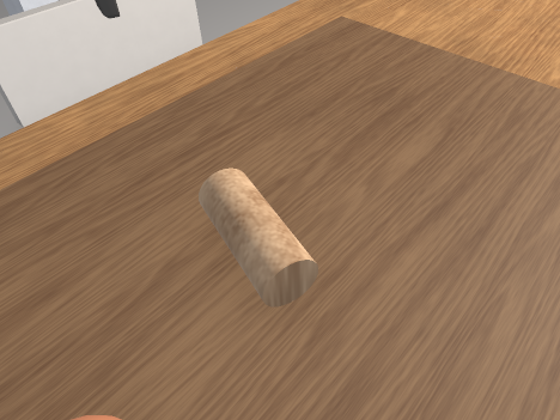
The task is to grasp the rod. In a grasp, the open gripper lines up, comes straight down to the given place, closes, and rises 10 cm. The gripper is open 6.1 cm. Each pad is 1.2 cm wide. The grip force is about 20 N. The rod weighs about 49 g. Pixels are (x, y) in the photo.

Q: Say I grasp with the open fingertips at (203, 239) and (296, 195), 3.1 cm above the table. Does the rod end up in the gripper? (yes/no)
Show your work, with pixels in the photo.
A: Way in: clear.
The fingers overlap it by 0.3 cm from their tips.
They meet a corner or a slope.
That's too steep for friction to hold.
Answer: no
